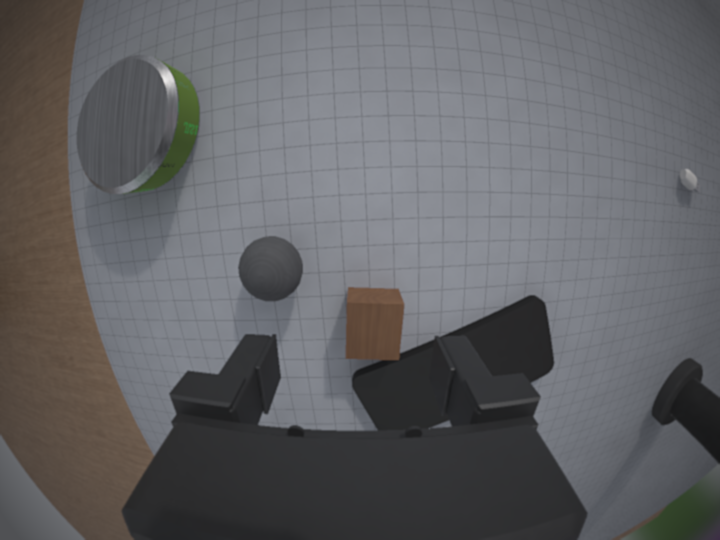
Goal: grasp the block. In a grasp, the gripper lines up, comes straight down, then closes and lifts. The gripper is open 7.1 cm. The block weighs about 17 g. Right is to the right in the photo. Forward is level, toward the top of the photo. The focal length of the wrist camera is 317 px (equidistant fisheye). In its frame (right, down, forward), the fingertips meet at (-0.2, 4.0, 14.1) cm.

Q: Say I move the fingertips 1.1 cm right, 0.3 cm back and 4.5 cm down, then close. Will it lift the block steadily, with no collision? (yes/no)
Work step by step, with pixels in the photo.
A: Open fingertips: (313, 322) and (432, 323)
Their height above the table: 1.4 cm
Way in: clear.
The fingers overlap it by 1.2 cm from their tips.
Width at the pads: 3.1 cm
Once gripped, the pads press on it head-on.
Weight: about 17 g
Center of mass: (373, 322), 0.0 cm horizontally from the middle of where it's gripped
The pads can hold that.
Answer: yes
